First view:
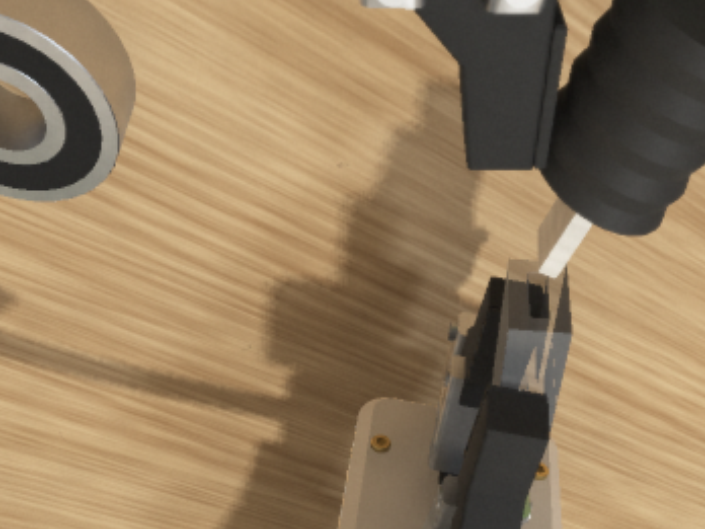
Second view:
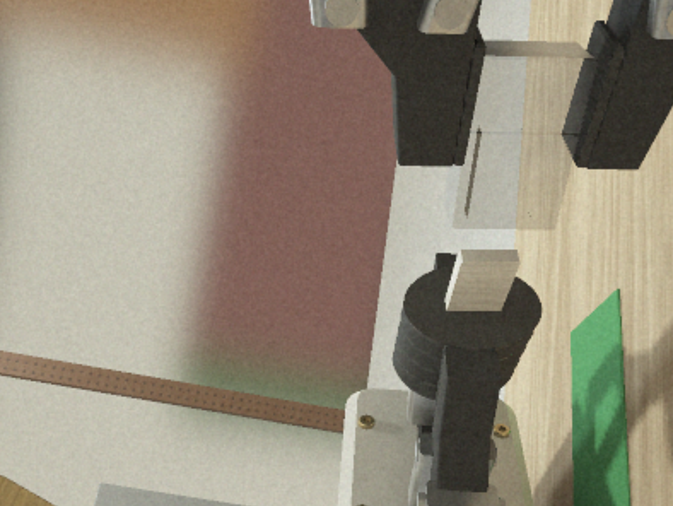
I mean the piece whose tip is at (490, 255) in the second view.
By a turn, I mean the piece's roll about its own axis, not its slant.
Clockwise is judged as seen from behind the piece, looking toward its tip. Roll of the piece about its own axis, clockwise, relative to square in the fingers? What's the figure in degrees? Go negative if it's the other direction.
7

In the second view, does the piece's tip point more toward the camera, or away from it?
toward

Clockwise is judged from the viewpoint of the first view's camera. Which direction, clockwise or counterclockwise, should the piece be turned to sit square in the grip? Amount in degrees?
7 degrees counterclockwise

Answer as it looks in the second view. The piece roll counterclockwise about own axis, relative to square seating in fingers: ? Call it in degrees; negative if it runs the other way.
7

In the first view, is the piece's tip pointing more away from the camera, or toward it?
away
